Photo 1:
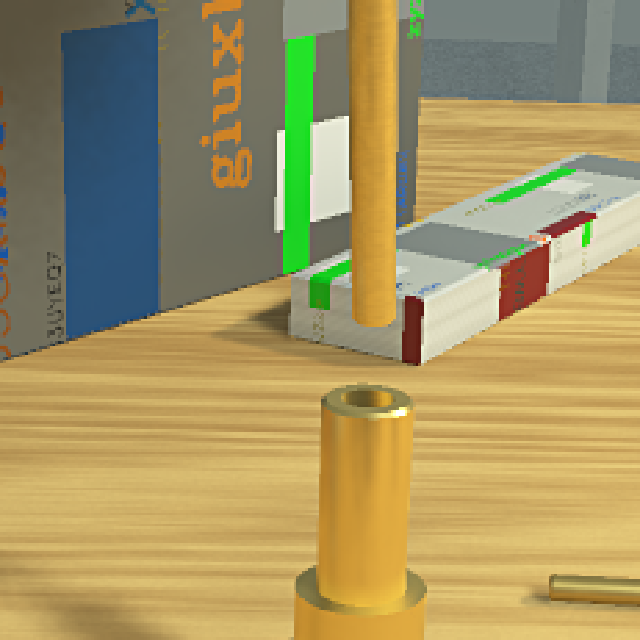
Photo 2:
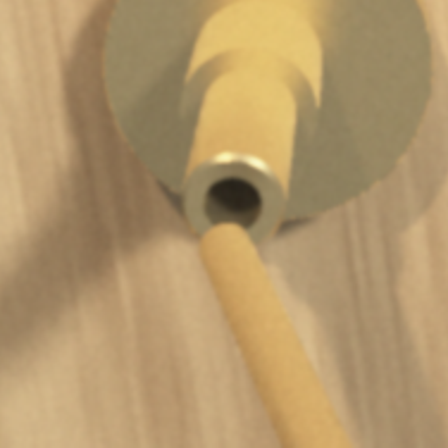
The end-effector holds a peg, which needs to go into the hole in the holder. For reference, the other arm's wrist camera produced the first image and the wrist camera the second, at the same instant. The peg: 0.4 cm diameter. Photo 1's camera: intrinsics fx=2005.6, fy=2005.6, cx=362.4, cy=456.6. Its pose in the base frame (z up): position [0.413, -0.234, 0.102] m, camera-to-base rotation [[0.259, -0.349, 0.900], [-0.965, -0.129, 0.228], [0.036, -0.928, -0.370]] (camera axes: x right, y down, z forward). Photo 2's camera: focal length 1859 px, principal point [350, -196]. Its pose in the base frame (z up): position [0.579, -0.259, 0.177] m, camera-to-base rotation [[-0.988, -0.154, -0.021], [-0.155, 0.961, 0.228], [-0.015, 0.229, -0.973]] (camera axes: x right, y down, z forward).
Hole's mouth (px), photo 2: [232, 204]
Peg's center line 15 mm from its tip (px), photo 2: [270, 347]
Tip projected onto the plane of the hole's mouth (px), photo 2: [232, 202]
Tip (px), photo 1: [373, 314]
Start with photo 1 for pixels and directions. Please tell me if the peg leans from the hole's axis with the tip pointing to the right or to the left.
Right
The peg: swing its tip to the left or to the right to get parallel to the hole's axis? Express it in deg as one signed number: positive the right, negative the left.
-2
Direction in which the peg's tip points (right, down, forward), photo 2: [-0.27, -0.23, 0.93]
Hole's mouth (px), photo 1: [368, 398]
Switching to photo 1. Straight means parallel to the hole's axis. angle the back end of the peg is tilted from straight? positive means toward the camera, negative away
+17°
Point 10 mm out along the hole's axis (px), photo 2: [222, 262]
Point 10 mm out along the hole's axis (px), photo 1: [372, 293]
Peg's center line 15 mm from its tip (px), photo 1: [373, 168]
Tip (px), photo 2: [224, 248]
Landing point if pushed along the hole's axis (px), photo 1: [370, 398]
